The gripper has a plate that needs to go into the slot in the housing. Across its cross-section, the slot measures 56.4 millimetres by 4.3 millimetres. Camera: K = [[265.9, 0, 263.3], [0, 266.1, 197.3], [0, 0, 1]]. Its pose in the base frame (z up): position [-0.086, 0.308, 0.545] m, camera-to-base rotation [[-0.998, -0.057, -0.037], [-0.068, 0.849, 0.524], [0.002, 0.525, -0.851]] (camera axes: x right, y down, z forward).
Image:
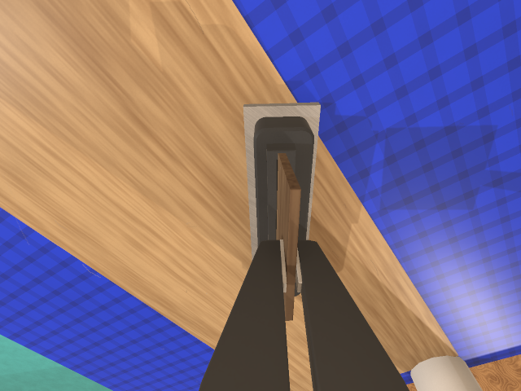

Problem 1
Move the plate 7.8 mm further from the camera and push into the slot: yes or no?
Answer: No. Swing the plate's rear end 3 degrees to the left and 6 degrees further from the camera, pivoting on its leading end. Then make that move, and slide it straight in.
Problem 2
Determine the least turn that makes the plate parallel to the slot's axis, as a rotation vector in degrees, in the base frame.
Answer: [-7, 2, 0]
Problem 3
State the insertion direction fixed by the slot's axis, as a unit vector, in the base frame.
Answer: [0.00, 0.00, -1.00]
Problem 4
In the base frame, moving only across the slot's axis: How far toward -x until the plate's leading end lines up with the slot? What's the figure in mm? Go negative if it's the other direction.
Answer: 1.6
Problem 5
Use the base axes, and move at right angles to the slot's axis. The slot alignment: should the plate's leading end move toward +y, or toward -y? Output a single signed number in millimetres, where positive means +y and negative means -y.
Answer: 7.6
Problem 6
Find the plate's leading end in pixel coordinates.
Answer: (280, 209)
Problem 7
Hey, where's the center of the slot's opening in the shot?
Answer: (280, 209)
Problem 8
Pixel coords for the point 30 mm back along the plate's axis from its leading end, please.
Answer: (288, 246)
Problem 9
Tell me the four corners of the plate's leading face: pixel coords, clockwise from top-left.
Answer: (278, 153), (285, 152), (282, 256), (275, 256)
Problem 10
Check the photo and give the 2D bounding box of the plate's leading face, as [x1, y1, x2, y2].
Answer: [275, 152, 285, 256]
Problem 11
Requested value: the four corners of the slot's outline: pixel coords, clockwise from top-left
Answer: (277, 160), (285, 160), (283, 249), (276, 249)
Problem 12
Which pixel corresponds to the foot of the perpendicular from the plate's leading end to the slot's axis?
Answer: (281, 222)
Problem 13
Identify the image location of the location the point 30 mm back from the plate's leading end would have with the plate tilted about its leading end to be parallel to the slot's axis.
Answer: (284, 253)
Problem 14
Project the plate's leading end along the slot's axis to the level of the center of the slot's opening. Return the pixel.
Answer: (279, 196)
